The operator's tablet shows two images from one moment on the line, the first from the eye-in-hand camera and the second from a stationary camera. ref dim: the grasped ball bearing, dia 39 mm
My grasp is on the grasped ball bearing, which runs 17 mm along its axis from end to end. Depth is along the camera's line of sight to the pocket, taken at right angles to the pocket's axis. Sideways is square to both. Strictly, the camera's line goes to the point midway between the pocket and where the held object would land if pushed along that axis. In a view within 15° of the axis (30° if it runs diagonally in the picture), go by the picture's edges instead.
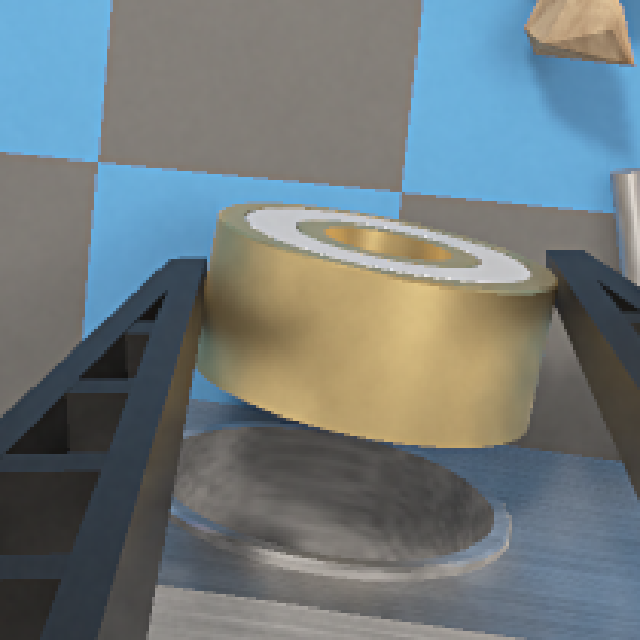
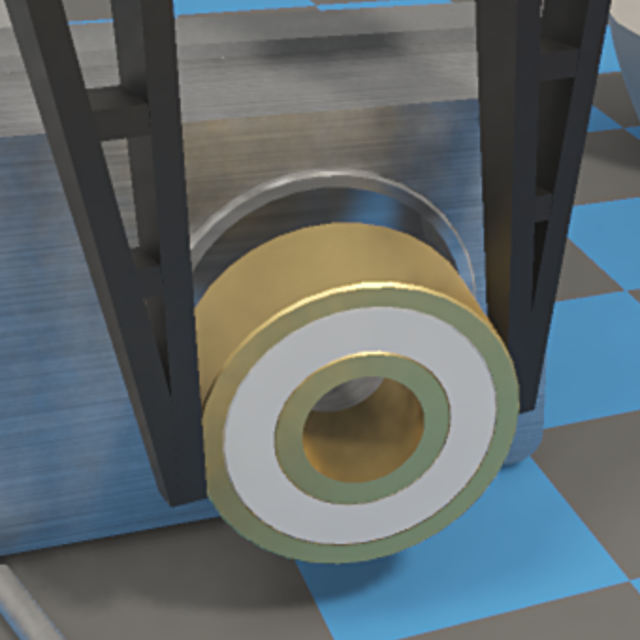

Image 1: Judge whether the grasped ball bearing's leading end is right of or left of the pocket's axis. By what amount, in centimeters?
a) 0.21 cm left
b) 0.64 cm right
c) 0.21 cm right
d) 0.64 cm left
c
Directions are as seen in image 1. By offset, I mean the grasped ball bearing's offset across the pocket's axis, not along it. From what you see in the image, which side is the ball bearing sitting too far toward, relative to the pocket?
The right
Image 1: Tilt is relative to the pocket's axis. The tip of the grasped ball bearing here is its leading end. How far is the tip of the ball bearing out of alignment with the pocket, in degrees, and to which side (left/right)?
2 degrees, left
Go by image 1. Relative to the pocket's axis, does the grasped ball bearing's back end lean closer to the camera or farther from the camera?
Farther
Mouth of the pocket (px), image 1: [325, 486]
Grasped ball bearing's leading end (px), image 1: [359, 386]
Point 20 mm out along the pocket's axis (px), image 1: [351, 320]
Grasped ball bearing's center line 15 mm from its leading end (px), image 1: [384, 259]
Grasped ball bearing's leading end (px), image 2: [333, 361]
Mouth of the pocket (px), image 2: [324, 322]
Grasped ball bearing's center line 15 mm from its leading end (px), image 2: [360, 422]
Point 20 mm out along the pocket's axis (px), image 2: [364, 392]
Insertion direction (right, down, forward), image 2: [-0.40, -0.43, 0.81]
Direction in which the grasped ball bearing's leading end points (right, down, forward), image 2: [-0.36, -0.45, 0.82]
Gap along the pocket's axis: 1.27 cm
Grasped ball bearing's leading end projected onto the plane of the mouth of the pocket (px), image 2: [309, 318]
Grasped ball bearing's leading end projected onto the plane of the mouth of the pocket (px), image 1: [342, 491]
